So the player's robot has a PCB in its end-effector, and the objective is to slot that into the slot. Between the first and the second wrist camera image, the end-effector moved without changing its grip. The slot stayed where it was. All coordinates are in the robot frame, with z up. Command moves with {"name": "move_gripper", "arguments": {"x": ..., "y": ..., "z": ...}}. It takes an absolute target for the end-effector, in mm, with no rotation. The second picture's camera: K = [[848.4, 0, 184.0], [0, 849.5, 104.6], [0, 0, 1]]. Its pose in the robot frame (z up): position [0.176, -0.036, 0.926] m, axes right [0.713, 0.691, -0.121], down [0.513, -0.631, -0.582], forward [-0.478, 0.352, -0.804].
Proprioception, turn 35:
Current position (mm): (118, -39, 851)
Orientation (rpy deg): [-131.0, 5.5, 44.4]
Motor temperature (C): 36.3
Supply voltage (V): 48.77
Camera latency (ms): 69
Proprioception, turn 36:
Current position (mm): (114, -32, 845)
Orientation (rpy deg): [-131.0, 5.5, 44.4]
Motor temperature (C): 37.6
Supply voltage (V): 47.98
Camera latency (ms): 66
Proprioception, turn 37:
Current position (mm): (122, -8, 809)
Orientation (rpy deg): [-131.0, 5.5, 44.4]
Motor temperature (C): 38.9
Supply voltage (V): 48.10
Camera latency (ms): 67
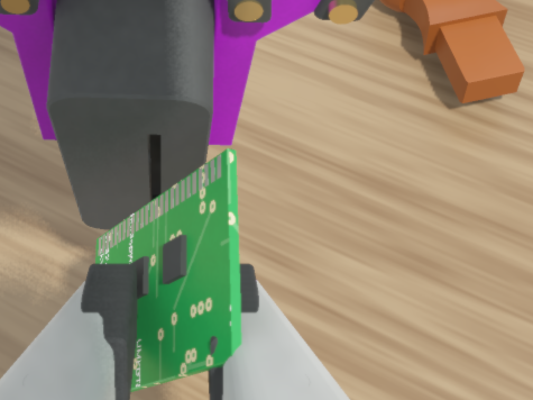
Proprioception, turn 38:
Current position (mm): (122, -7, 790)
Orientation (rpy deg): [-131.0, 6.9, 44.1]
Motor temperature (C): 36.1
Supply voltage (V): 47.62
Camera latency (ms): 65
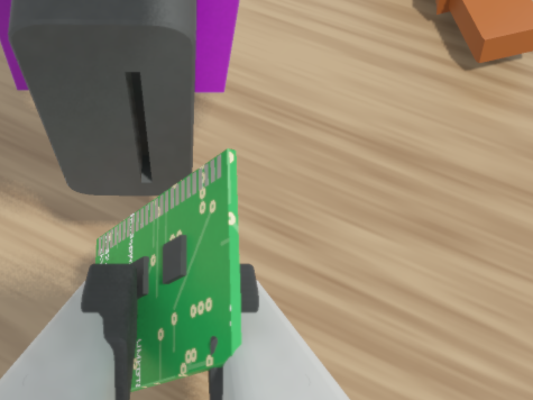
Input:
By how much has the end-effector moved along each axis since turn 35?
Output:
(4, 32, -61)

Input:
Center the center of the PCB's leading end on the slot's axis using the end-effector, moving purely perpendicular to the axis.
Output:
{"name": "move_gripper", "arguments": {"x": 120, "y": -9, "z": 790}}
